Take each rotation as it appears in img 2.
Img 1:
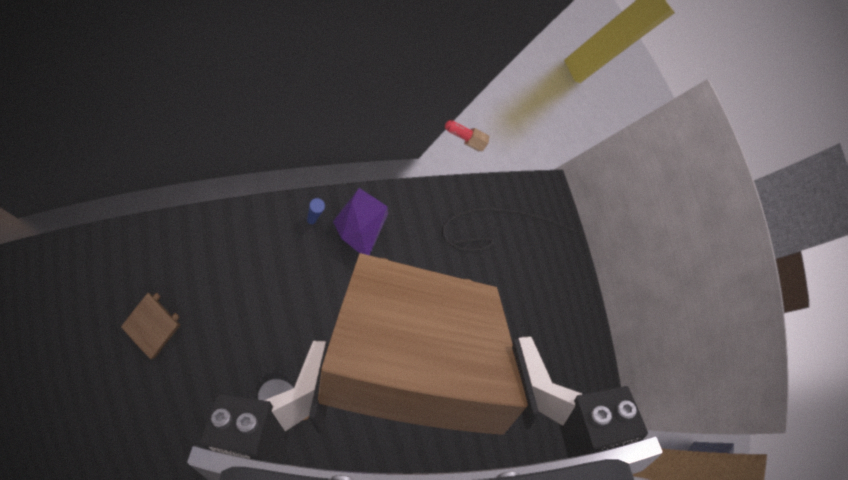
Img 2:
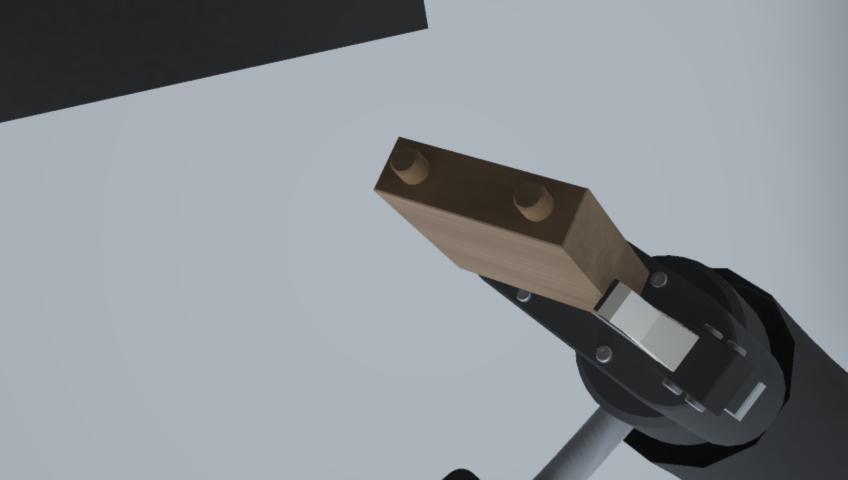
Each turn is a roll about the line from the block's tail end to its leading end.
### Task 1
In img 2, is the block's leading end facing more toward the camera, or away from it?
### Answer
Toward

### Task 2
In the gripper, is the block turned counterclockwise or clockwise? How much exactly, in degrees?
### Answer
Counterclockwise, 17 deg

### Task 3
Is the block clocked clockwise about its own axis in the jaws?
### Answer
No
